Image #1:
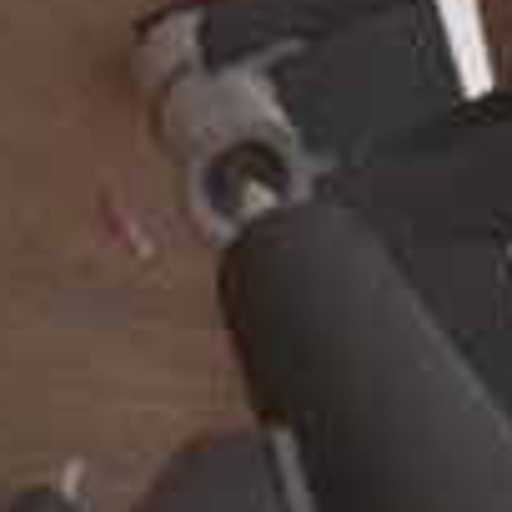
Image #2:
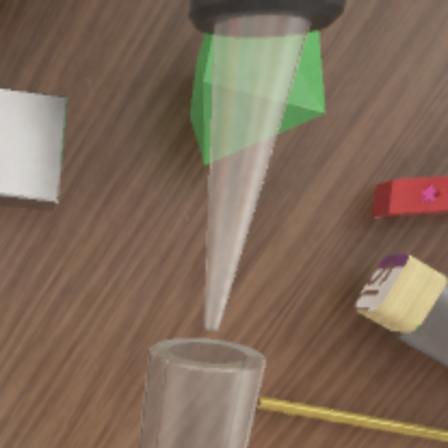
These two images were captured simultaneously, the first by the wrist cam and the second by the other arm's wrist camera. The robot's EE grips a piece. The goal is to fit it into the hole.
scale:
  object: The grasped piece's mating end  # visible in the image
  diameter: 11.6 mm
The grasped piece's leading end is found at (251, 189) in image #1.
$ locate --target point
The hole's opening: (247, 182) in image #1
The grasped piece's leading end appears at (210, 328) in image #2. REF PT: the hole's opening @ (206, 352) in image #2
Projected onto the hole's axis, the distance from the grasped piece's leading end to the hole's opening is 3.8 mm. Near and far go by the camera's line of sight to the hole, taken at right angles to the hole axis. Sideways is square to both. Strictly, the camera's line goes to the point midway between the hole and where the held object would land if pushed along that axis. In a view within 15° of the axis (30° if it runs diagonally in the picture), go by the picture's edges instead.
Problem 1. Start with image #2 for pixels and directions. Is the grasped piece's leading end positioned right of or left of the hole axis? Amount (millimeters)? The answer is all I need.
0.0 mm

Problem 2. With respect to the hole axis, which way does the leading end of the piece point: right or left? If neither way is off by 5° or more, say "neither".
neither
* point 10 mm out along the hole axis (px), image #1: (257, 201)
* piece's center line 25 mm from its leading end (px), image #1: (278, 243)
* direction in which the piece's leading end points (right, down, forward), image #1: [0.01, -0.44, 0.90]
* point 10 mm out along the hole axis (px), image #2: (217, 287)
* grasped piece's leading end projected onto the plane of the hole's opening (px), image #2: (206, 352)
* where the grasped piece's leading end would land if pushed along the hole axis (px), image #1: (247, 182)
